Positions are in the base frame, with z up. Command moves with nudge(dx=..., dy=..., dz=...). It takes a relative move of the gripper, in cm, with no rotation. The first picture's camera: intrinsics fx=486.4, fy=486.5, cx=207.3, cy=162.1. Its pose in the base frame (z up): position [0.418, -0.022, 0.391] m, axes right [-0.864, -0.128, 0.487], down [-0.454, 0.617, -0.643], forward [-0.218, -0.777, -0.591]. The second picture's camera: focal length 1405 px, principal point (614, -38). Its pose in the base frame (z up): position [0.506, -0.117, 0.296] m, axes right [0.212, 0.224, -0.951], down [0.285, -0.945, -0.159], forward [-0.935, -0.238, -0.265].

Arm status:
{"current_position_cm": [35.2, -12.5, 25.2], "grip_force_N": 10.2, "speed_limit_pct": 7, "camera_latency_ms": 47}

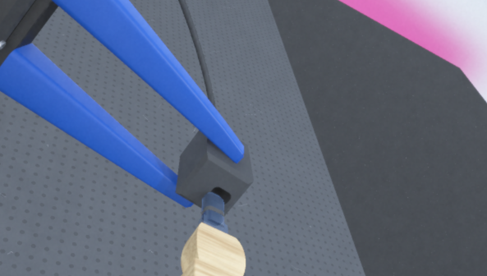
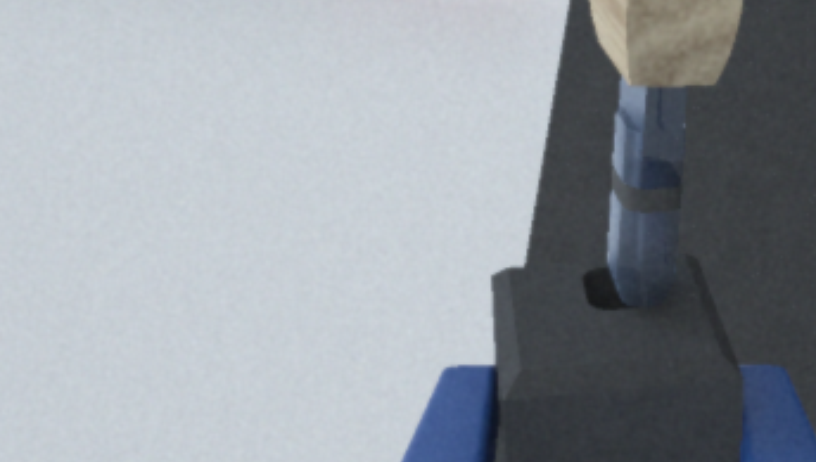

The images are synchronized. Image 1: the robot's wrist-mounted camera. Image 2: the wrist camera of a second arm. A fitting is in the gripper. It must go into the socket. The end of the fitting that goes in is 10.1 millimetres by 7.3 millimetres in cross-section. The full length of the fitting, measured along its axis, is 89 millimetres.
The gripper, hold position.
nudge(dx=0.0, dy=0.0, dz=0.0)

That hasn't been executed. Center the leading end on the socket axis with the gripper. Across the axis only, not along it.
nudge(dx=-0.3, dy=-0.1, dz=0.2)
